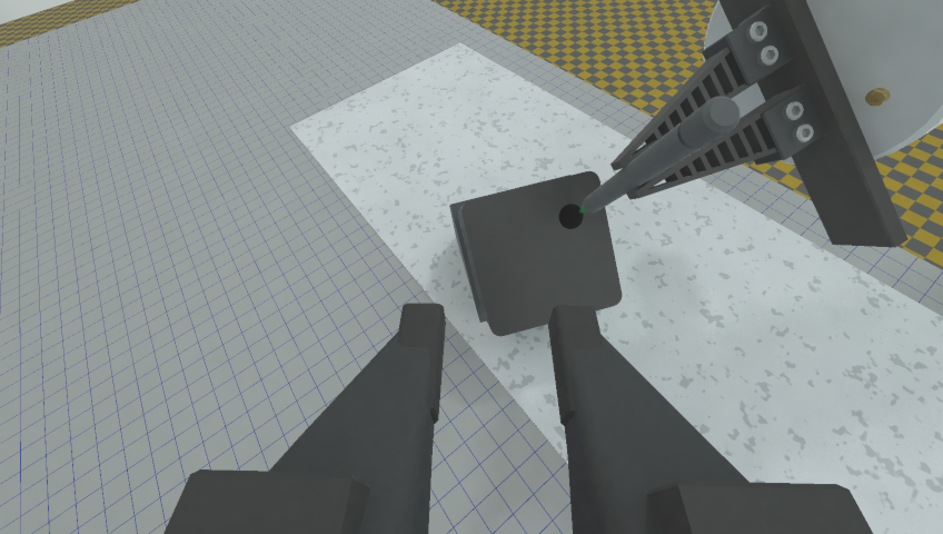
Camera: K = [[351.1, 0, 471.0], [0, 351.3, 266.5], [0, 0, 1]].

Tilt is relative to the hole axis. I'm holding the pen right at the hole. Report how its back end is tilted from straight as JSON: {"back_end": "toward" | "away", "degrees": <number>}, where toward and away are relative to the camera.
{"back_end": "toward", "degrees": 4}
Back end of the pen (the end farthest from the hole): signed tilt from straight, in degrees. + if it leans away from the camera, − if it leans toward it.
-4°
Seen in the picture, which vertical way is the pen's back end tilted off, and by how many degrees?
Up, 10°
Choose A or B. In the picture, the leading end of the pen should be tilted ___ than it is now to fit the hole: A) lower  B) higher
B
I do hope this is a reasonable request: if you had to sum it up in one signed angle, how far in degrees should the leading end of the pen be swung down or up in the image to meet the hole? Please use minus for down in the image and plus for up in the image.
+10°
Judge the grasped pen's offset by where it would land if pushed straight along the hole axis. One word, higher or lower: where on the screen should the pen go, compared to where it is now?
lower
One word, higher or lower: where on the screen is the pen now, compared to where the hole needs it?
higher
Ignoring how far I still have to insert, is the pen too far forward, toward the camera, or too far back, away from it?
It's too far back.
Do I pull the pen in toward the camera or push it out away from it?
Pull it in toward the camera, 3.0 mm.
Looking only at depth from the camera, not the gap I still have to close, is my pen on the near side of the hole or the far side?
It's on the far side.
